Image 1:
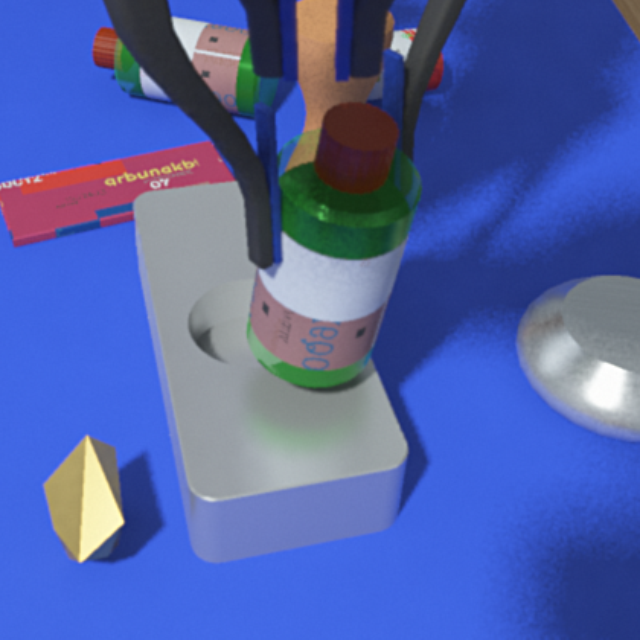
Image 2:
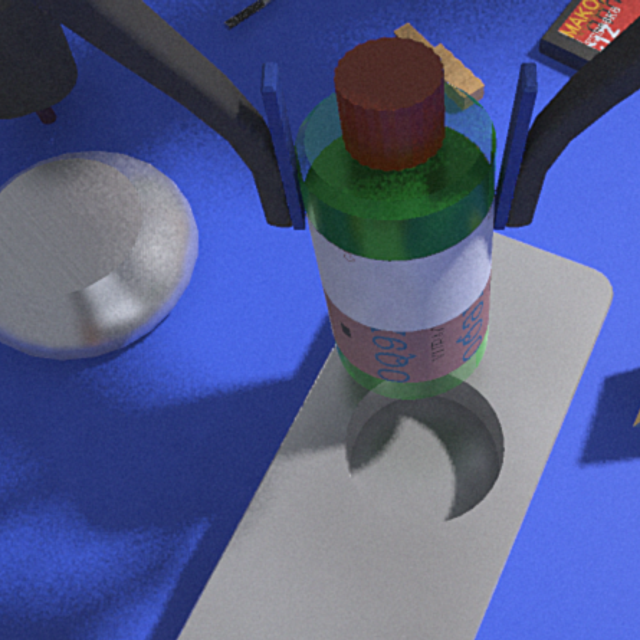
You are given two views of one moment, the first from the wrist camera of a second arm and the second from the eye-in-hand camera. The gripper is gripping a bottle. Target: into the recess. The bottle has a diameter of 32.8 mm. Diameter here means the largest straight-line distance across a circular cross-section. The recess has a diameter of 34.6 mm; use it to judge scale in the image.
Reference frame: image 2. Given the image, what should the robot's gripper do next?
Swing the bottle's back end 8° to the near side, pivoting on its bottom. Shift the bottle 0.002 m right and 0.022 m to the near side. Then slide it straight in.
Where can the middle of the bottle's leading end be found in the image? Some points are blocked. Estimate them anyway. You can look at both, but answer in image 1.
(308, 340)
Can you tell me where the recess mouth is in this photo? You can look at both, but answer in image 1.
(251, 321)
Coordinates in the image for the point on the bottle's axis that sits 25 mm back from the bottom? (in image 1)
(324, 274)
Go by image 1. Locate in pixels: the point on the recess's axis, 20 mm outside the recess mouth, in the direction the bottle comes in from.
(251, 265)
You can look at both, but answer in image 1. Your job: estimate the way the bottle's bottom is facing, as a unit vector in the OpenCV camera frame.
[-0.16, 0.71, 0.69]
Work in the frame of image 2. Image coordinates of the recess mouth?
(424, 444)
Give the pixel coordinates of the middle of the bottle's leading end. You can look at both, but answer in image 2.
(411, 338)
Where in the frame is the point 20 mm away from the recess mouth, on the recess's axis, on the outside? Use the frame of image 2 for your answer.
(423, 412)
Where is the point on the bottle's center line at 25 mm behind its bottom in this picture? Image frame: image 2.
(405, 267)
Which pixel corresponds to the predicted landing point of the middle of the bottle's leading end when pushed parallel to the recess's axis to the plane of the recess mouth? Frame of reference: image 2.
(412, 354)
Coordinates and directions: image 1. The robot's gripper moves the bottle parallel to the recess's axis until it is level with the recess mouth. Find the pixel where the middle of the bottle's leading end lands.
(307, 362)
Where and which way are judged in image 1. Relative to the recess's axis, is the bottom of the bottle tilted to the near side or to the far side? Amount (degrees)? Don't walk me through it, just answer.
5° to the far side
